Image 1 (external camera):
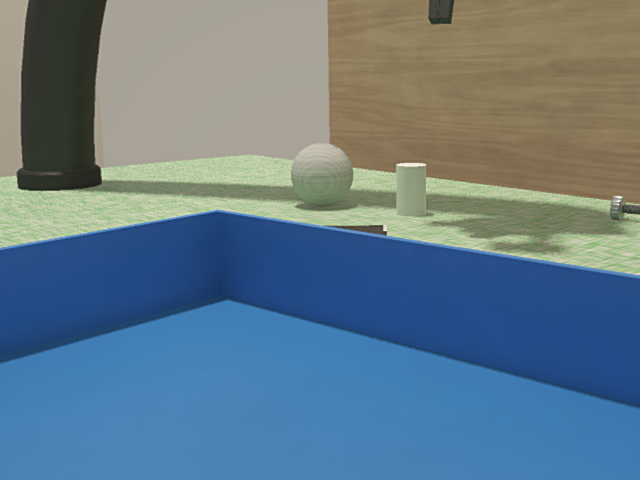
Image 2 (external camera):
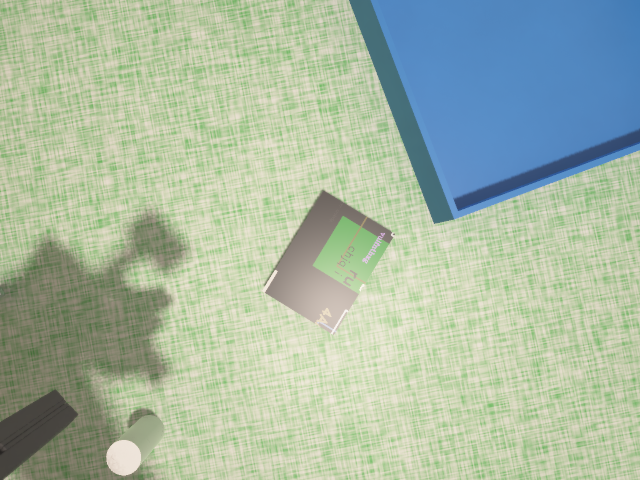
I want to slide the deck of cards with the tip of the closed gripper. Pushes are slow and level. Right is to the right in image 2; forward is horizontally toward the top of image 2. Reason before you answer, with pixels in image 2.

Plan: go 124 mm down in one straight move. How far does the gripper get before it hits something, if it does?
Path of the gripper's tip: [60, 408] to [170, 341]
Height above the table: 155 mm to 31 mm
Nothing is in the way.
Answer: All the way
